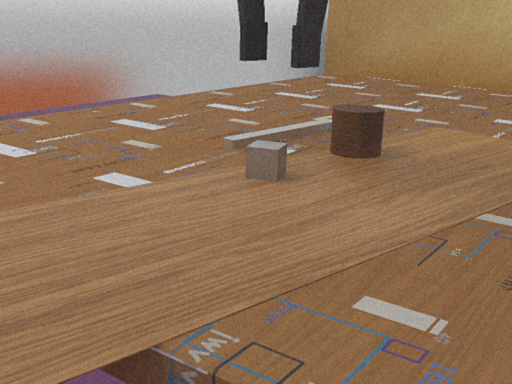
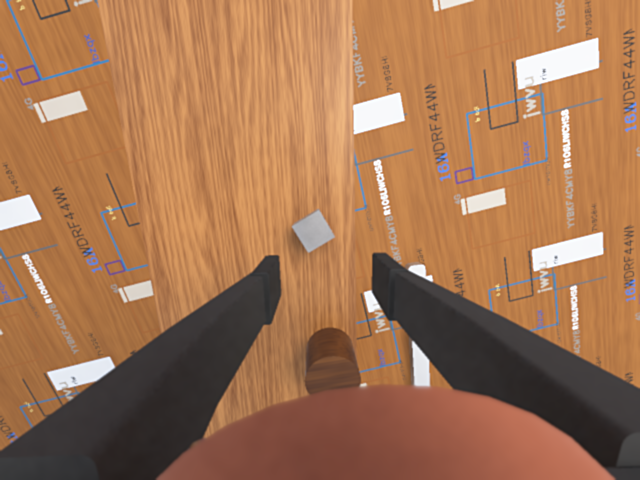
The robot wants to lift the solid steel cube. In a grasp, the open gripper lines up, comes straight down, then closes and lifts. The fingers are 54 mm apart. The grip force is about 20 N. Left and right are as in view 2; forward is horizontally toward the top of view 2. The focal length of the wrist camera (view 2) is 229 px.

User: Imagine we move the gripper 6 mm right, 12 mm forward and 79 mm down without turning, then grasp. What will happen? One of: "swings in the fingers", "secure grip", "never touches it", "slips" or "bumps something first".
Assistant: bumps something first

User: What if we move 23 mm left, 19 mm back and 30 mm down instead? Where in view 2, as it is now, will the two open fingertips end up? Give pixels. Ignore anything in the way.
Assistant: (255, 286) and (329, 284)

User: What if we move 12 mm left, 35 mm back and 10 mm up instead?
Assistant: (258, 339) and (352, 336)
